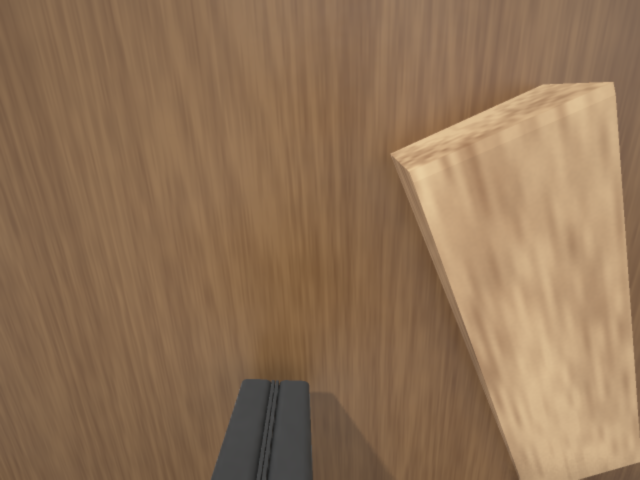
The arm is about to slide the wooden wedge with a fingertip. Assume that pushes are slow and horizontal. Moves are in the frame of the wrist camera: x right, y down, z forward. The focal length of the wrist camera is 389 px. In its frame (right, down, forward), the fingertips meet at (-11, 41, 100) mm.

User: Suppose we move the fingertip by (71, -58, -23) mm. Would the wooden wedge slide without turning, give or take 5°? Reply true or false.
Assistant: false
